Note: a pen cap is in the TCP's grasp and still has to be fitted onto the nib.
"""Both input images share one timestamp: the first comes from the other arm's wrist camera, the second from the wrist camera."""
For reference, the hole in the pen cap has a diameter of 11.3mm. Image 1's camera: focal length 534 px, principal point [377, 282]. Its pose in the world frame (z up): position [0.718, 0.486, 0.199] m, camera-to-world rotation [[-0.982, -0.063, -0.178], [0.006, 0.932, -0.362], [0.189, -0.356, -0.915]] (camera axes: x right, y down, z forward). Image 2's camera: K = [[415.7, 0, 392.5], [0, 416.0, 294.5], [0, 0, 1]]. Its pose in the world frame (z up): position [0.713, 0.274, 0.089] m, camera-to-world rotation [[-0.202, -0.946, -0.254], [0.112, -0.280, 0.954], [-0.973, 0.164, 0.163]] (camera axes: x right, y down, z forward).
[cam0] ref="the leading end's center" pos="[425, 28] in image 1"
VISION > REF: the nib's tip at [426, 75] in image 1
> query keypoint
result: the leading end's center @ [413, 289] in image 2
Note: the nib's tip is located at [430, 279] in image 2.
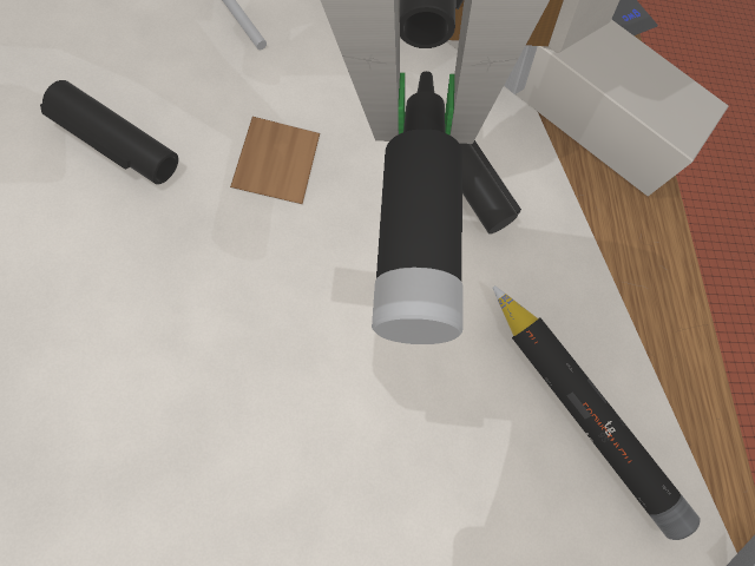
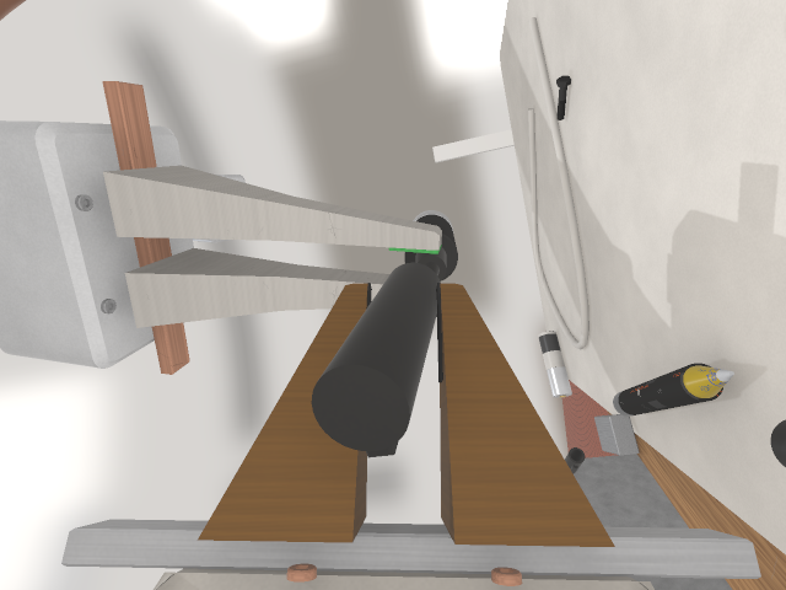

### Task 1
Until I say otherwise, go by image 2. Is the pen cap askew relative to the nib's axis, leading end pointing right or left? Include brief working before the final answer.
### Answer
Leading end at [413, 289]
50 mm back along its center line: [364, 399]
If it were straight, that would be at [399, 402]
The difference has a component of 35.9 px left
At about 6.68 px/mm, that's 35.9 / 6.68 = 5.4 mm
Its back end leans asin(5.4 / 50) = 6° that way, so its leading end points right
So: Right
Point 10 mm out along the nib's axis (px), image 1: [427, 45]
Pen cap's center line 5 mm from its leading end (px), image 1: [426, 12]
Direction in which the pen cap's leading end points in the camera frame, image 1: [-0.06, 0.96, -0.28]
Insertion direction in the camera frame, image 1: [-0.06, 0.92, -0.38]
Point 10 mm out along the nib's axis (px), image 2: [430, 291]
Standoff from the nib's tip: 11.0 mm
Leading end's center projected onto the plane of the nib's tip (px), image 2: [415, 276]
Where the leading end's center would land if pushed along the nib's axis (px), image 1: [424, 62]
